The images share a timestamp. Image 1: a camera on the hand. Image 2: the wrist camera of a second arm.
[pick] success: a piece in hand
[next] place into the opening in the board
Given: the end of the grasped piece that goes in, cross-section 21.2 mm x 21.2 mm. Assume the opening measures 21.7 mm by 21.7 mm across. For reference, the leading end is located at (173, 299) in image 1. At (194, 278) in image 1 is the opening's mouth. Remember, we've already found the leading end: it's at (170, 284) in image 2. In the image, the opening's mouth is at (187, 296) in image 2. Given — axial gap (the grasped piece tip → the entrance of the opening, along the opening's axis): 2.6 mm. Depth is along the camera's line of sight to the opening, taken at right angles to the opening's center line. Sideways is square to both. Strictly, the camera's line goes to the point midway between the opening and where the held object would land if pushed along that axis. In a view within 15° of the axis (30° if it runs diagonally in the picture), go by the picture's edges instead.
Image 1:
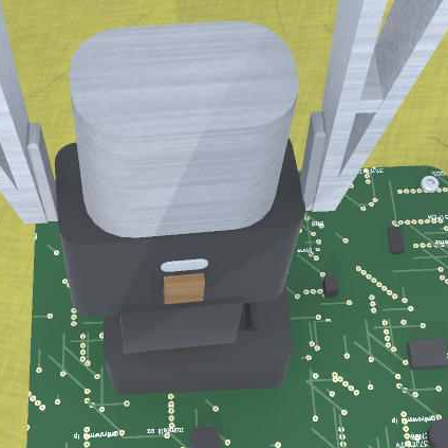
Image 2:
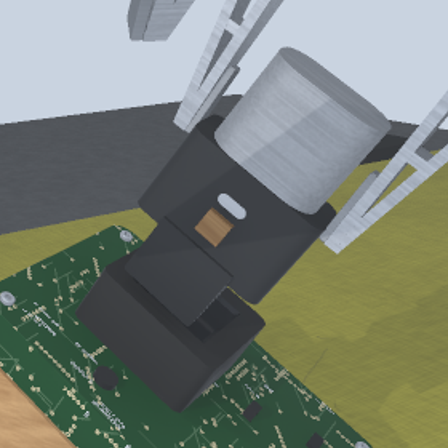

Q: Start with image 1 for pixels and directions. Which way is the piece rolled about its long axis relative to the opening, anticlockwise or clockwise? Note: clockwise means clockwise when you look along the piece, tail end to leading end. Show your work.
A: Across its leading end, its midline runs from (122, 304) to (224, 295)
Matched to the opening, that would run from (121, 301) to (225, 298)
So it's rolled about 4° anticlockwise
Answer: Anticlockwise
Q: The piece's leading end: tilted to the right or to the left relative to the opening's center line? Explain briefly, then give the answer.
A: Leading end at (173, 299)
50 mm back along its center line: (181, 149)
If it were straight, that would be at (165, 159)
The difference has a component of 16.3 px to the right
At about 6.88 px/mm, that's 16.3 / 6.88 = 2.4 mm
Its tail end leans asin(2.4 / 50) = 3° that way, so its leading end points to the left
Answer: Left
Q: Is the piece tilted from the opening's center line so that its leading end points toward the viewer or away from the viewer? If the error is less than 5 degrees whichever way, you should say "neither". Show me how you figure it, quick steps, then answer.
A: If it were straight, the piece would be seen about 24° from end-on
It's seen about 26° from end-on
Its tail end leans 26 - 24 = 2° away from the viewer, so its leading end points toward the viewer
Answer: neither
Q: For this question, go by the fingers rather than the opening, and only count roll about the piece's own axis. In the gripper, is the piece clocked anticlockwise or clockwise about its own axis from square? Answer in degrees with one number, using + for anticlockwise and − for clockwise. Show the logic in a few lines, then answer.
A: Across its leading end, its midline runs from (122, 304) to (224, 295)
Square in the fingers, that would run from (121, 301) to (225, 298)
So it's rolled about 4° anticlockwise
Answer: 4
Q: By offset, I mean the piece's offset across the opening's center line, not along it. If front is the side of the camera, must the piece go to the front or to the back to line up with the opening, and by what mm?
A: To the back, 5.8 mm.
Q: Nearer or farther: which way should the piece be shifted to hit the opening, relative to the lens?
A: Farther
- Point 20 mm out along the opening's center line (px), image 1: (194, 230)
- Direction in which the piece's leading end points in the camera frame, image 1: [-0.06, 0.48, 0.88]
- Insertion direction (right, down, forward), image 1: [-0.01, 0.45, 0.89]
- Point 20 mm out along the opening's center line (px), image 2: (228, 241)
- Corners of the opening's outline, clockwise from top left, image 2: (137, 279), (174, 257), (236, 312), (202, 339)
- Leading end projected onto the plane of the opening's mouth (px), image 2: (165, 291)
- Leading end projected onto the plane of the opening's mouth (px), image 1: (174, 305)
